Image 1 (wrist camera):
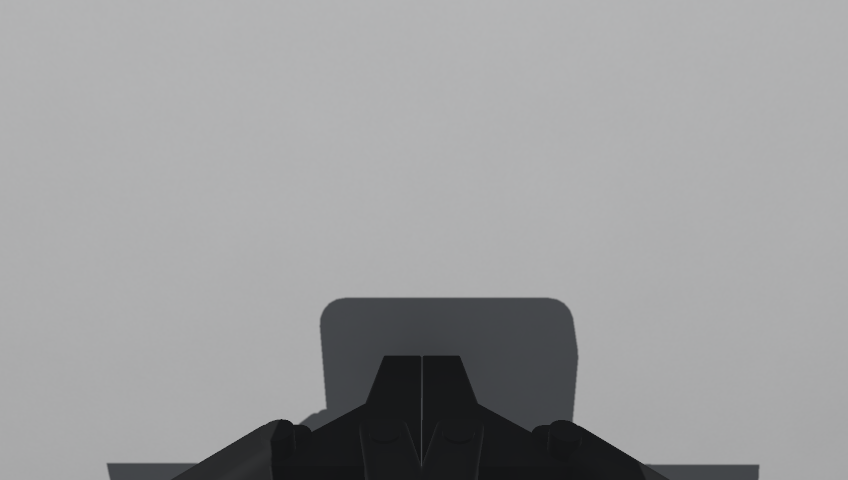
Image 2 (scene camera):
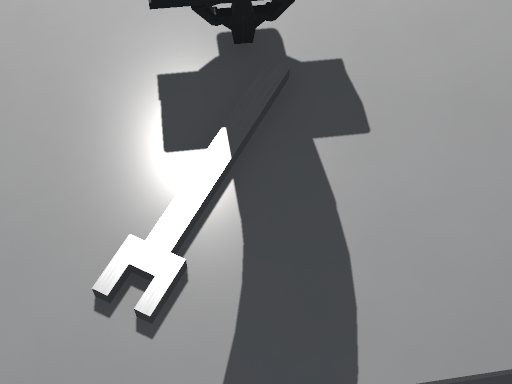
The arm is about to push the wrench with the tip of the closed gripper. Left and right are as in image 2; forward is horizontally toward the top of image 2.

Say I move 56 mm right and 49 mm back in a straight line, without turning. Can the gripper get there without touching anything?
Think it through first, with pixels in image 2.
Path of the gripper's tip: (242, 39) to (319, 87)
Height above the table: 4 mm to 4 mm
After 33 mm, a finger hits the wrench at (271, 64).
Answer: No.
